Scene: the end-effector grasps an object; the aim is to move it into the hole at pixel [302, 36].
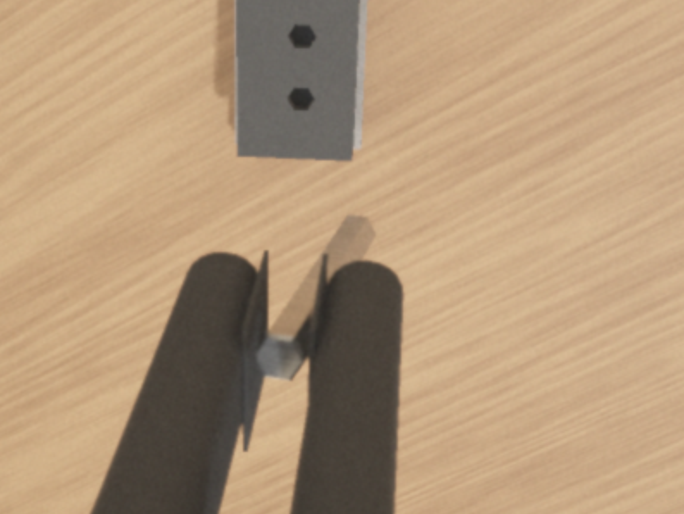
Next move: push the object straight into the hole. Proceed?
Not yet. Swing the object's rear end 12° right and 10° to the far side, pivoting on its tip. Move the object 18.2 mm left and 1.7 mm to the near side. Then guide it straight in.
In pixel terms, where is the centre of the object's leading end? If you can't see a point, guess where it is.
(357, 231)
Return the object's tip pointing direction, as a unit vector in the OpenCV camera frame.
[0.16, -0.14, 0.98]
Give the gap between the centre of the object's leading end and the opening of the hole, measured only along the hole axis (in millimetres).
88.6 mm
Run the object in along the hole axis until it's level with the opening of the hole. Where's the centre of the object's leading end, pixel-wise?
(369, 53)
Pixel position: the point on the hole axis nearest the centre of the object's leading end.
(258, 208)
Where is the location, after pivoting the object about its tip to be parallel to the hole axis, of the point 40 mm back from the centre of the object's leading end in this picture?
(347, 379)
